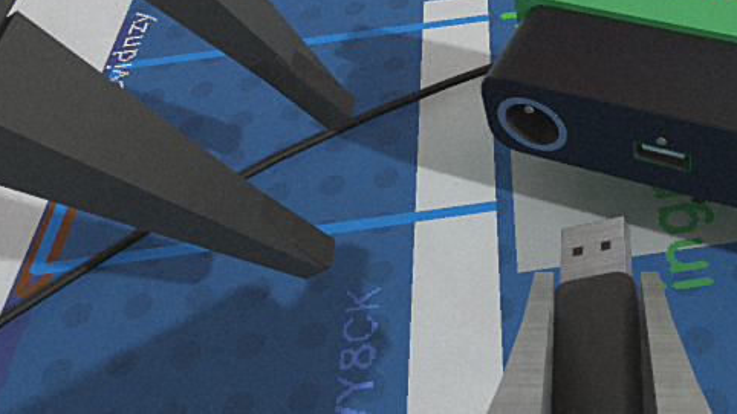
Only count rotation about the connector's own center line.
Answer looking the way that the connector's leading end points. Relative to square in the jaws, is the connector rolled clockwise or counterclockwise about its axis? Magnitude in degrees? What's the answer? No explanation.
20° counterclockwise
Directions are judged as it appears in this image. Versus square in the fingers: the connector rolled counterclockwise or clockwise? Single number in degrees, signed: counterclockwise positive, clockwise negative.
20
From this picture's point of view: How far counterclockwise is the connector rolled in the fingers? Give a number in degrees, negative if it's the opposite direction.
20
